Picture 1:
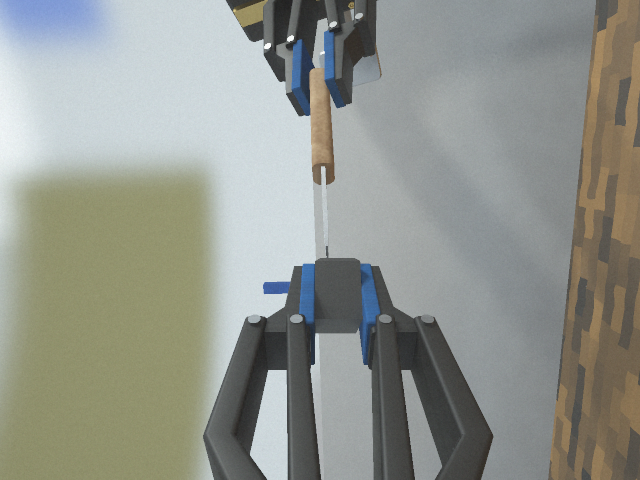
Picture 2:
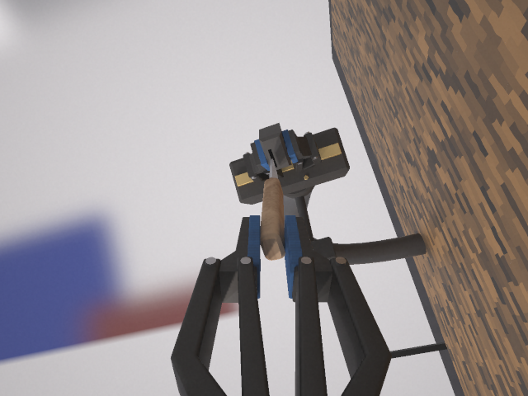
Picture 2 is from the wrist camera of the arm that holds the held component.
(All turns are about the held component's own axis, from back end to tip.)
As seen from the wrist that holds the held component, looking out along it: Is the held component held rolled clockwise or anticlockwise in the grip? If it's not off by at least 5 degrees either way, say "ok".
anticlockwise
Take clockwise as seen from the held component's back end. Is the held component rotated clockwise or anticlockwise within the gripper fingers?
anticlockwise
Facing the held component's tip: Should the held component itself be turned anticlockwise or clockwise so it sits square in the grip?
anticlockwise
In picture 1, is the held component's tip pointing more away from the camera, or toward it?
toward
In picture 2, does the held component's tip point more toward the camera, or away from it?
away
